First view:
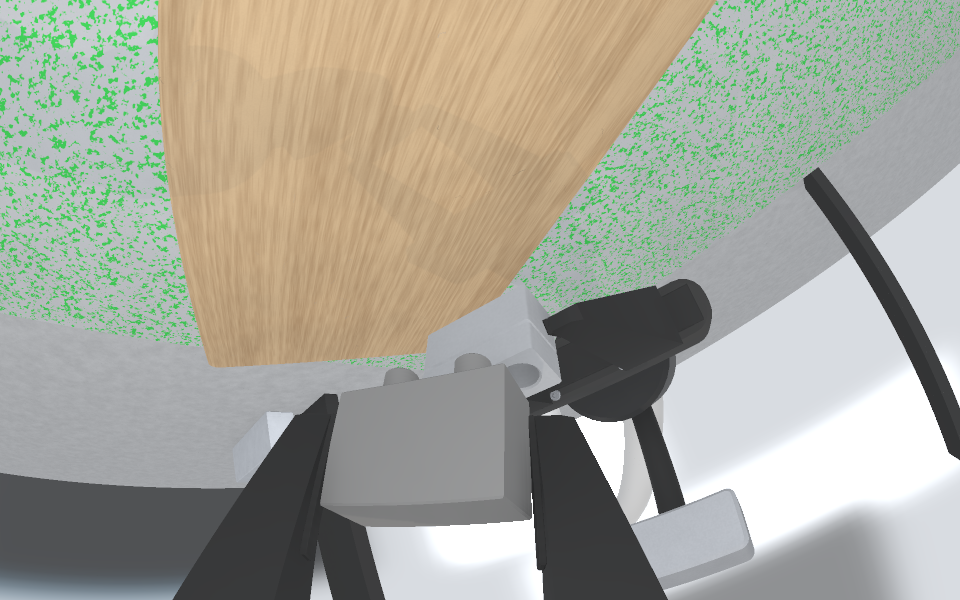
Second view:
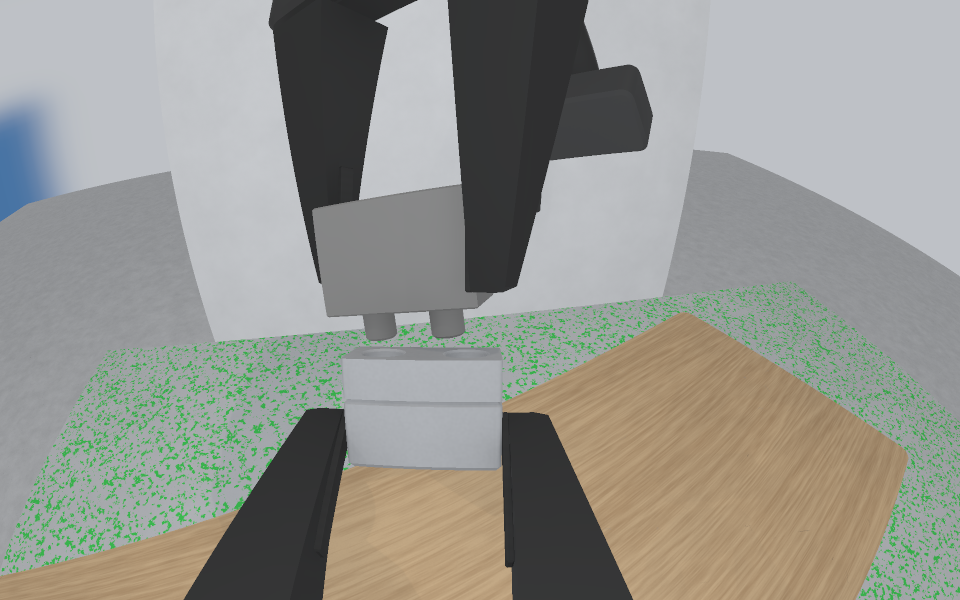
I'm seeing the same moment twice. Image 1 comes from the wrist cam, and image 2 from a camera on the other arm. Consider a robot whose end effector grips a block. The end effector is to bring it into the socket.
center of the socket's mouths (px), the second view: [424, 353]
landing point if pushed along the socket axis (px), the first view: [436, 364]
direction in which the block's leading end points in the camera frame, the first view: [0.03, -0.73, 0.68]
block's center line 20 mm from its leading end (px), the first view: [428, 450]

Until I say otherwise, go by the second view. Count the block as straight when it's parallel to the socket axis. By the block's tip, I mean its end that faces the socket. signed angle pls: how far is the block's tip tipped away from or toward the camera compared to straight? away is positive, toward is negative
+5°
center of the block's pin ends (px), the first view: [436, 369]
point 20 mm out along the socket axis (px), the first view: [490, 463]

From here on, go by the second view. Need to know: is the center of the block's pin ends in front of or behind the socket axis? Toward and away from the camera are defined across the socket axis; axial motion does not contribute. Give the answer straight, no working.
behind

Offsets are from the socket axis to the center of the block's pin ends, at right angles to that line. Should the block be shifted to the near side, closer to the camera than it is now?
Yes

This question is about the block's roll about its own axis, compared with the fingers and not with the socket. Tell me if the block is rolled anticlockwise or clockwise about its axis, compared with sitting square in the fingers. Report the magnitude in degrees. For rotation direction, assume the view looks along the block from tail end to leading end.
21° anticlockwise
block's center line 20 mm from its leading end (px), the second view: [403, 254]
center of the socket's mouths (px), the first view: [489, 391]
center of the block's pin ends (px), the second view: [414, 336]

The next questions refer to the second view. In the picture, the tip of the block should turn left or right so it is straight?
left

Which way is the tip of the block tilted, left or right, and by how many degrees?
Right, 7 degrees

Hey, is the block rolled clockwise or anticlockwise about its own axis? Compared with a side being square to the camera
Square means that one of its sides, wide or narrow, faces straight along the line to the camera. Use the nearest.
clockwise
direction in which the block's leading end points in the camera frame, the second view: [0.11, 0.98, 0.16]
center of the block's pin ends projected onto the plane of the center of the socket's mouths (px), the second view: [414, 341]

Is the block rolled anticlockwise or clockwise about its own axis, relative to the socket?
clockwise
